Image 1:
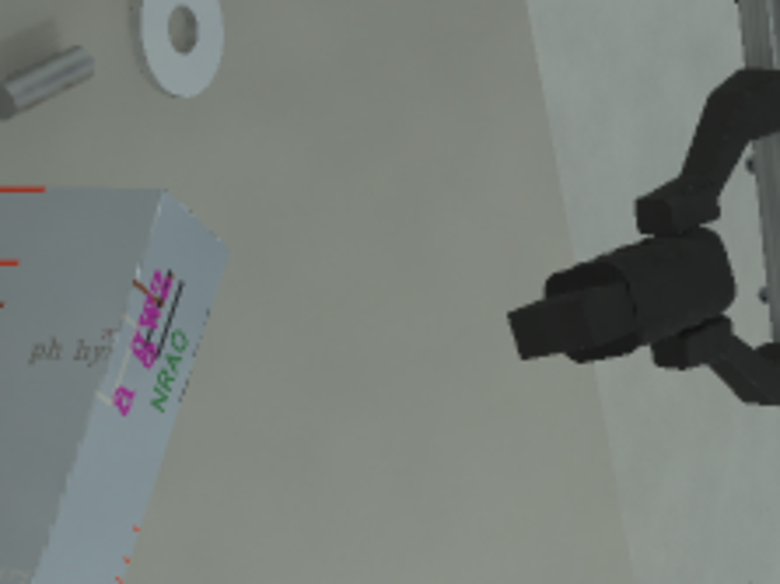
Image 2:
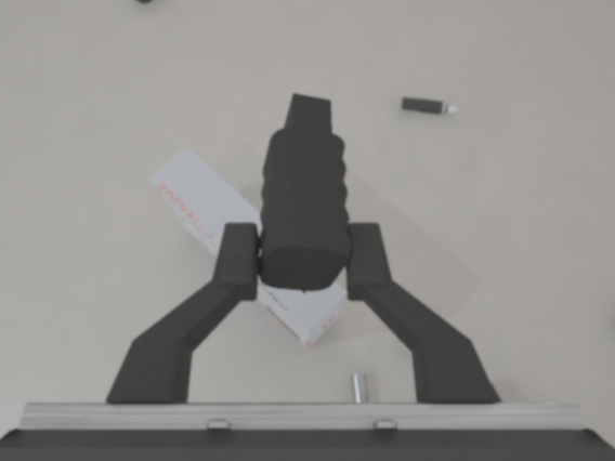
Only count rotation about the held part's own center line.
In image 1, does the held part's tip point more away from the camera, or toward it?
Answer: Toward

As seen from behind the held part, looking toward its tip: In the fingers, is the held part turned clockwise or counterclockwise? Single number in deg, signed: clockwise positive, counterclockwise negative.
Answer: 13

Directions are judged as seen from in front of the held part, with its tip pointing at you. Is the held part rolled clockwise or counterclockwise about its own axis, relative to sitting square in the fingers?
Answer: Counterclockwise
